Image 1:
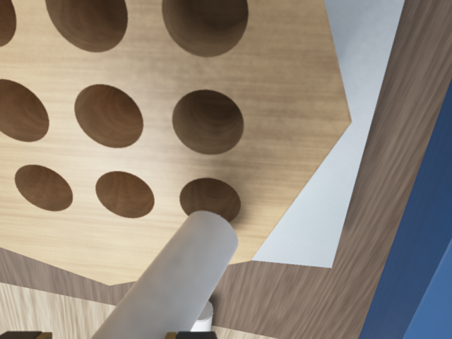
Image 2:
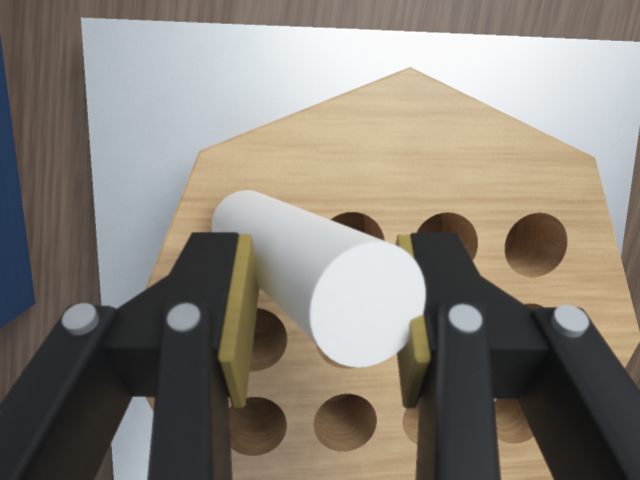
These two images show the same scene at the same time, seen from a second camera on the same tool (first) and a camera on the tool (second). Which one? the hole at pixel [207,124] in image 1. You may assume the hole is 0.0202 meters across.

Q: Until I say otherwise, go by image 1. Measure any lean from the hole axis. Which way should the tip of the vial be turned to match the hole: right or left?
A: Left
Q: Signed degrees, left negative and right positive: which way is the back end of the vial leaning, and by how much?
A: -17.0°
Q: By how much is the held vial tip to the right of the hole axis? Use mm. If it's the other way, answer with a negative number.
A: 9.6
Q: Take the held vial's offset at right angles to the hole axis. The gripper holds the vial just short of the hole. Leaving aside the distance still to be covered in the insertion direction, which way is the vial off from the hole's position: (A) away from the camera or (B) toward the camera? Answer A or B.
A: A
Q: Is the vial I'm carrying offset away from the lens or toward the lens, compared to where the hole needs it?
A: It's offset away from the lens.
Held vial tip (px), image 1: (212, 232)
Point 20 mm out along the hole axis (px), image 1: (193, 164)
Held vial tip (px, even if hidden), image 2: (245, 224)
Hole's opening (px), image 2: (253, 340)
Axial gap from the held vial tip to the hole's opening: 5.8 mm
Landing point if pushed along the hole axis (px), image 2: (246, 221)
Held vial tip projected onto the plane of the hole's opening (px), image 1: (215, 220)
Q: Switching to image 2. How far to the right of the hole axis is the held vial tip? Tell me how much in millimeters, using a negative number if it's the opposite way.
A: -6.4
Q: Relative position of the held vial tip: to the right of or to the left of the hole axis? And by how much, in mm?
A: Left, 6.4 mm
